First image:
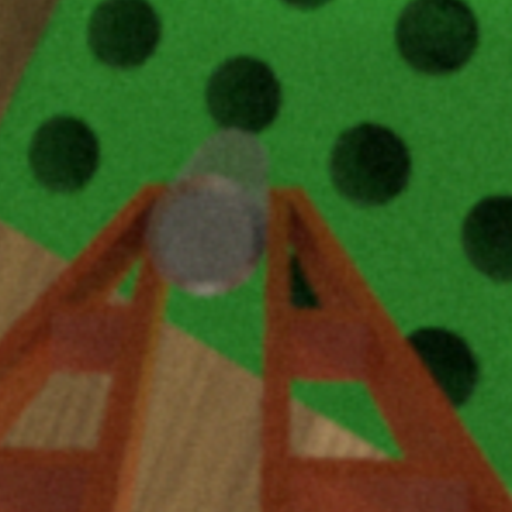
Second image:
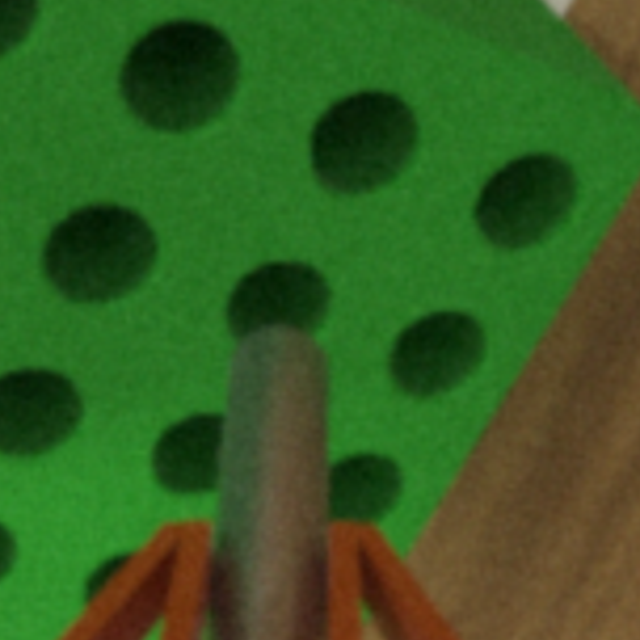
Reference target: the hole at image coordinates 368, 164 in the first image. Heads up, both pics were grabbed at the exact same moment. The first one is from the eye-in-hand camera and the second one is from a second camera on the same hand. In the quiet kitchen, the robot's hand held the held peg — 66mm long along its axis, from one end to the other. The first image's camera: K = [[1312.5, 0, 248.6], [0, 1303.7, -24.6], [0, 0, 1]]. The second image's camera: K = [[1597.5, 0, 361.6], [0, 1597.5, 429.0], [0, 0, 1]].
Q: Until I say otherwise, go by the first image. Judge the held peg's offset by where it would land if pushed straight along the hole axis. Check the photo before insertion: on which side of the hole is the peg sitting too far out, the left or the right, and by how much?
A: The left, 14 mm

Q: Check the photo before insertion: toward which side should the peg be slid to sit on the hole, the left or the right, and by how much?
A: The right, 14 mm

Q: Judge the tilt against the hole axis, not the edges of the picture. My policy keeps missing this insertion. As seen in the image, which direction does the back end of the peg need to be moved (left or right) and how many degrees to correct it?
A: Left, 15 degrees

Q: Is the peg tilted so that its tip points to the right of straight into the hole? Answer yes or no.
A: no

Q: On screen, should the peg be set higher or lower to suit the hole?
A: lower
